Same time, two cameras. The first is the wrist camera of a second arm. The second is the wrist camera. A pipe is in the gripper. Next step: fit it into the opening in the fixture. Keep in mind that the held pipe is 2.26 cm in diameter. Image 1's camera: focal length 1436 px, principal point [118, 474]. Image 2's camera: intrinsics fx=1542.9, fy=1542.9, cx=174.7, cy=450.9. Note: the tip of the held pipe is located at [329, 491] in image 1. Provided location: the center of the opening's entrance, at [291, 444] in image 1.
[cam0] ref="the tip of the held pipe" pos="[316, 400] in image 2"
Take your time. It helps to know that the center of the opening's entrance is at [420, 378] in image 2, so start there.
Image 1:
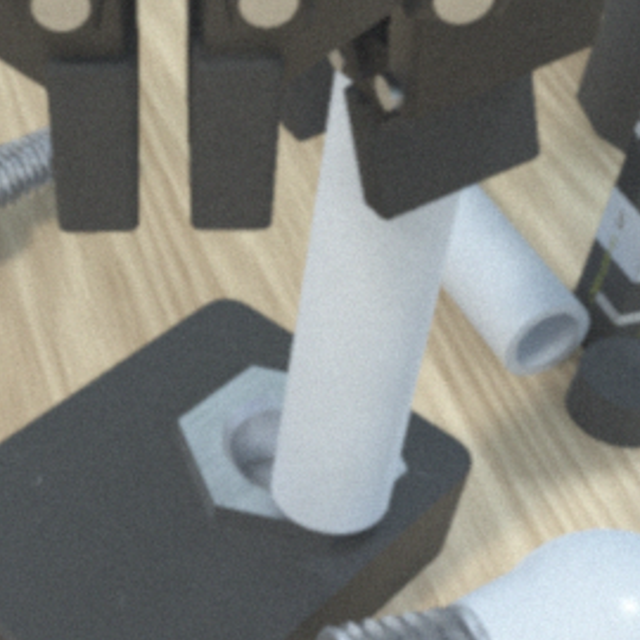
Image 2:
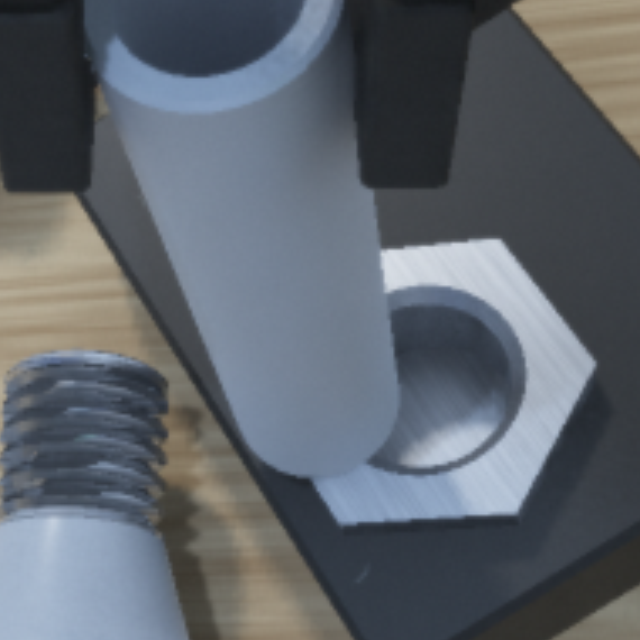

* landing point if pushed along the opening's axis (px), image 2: [317, 402]
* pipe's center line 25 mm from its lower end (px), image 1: [349, 391]
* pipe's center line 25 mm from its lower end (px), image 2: [296, 324]

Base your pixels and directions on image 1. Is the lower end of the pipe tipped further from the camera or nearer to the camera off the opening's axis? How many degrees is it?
nearer, 4 degrees

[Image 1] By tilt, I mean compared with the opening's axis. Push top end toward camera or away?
toward
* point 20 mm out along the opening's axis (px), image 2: [403, 317]
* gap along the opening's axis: 1 mm

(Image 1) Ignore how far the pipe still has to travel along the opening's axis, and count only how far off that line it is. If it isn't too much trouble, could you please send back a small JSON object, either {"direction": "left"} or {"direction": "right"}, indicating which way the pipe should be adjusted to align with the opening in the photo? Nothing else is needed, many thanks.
{"direction": "left"}
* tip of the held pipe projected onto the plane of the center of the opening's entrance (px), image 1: [329, 494]

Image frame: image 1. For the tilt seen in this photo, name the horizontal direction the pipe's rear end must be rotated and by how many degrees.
Right, 2°

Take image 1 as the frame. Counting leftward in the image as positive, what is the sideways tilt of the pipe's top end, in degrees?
2°

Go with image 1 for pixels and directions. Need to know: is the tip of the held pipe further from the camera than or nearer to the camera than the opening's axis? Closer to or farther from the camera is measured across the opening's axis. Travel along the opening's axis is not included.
nearer

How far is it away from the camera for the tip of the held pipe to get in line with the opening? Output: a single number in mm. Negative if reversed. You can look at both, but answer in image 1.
11
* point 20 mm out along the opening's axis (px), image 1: [307, 371]

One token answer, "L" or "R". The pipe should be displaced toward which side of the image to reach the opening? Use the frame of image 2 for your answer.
R
